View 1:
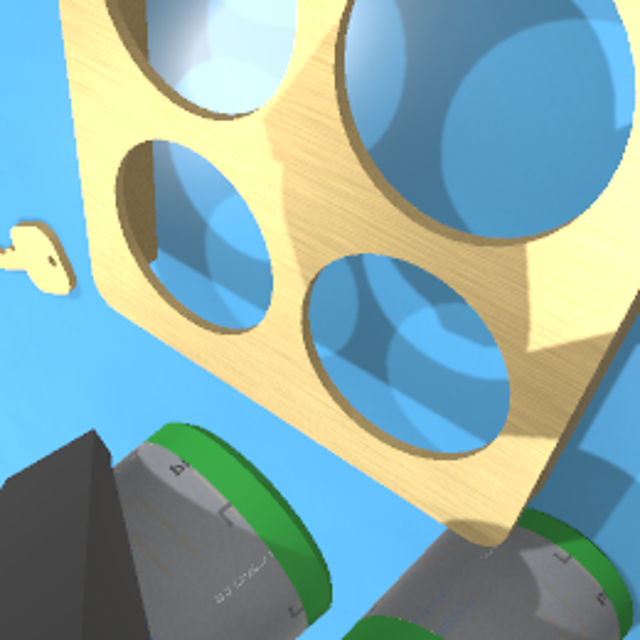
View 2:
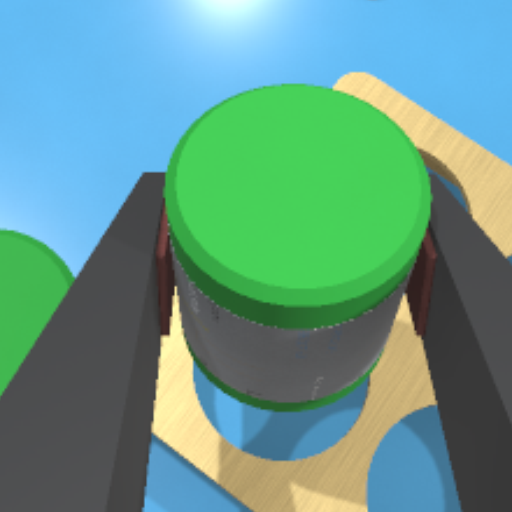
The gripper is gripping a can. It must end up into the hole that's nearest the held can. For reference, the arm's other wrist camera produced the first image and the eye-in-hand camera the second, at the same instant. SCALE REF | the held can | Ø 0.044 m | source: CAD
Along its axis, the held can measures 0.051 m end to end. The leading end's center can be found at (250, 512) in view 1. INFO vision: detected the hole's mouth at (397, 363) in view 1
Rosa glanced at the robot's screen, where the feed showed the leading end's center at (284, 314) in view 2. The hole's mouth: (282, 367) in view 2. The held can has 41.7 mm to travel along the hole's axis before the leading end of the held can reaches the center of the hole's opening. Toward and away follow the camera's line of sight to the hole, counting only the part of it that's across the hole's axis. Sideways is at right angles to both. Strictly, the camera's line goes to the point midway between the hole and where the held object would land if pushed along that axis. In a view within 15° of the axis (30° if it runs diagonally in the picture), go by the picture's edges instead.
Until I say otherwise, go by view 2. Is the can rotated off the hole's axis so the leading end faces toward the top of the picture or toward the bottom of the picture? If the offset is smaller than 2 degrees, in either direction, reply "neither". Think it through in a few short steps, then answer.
Leading end at (284, 314)
50 mm back along its center line: (297, 183)
If it were straight, that would be at (319, 234)
The difference has a component of 52.5 px toward the top of the picture
At about 5.75 px/mm, that's 52.5 / 5.75 = 9.1 mm
Its tail end leans asin(9.1 / 50) = 10° that way, so its leading end points toward the bottom of the picture
=> Down
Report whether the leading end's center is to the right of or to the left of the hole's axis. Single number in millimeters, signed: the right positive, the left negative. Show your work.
Leading end at (284, 314), hole at (282, 367)
Gap along the axis ≈ 41.7 mm
Pushed straight in, it lands at (266, 356)
Its miss has a component of 15.4 px to the left
Scale that way ≈ 3.88 px/mm
Offset = 15.4 / 3.88 = 4.0 mm
=> -4.0
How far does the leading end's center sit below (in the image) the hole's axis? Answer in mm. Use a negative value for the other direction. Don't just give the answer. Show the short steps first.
Leading end at (284, 314), hole at (282, 367)
Gap along the axis ≈ 41.7 mm
Pushed straight in, it lands at (266, 356)
Its miss has a component of 11.3 px toward the top of the picture
Scale that way ≈ 3.89 px/mm
Offset = 11.3 / 3.89 = 2.9 mm
=> -2.9
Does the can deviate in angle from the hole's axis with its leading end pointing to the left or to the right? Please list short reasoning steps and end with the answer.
Leading end at (284, 314)
50 mm back along its center line: (297, 183)
If it were straight, that would be at (319, 234)
The difference has a component of 19.6 px to the left
At about 6.13 px/mm, that's 19.6 / 6.13 = 3.2 mm
Its tail end leans asin(3.2 / 50) = 4° that way, so its leading end points to the right
=> Right
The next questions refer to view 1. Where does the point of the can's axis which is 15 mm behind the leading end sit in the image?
(188, 565)
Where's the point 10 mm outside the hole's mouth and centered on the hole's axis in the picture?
(364, 393)
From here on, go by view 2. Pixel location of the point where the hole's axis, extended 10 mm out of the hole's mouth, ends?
(286, 359)
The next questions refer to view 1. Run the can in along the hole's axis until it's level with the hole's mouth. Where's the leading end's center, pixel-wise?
(392, 380)
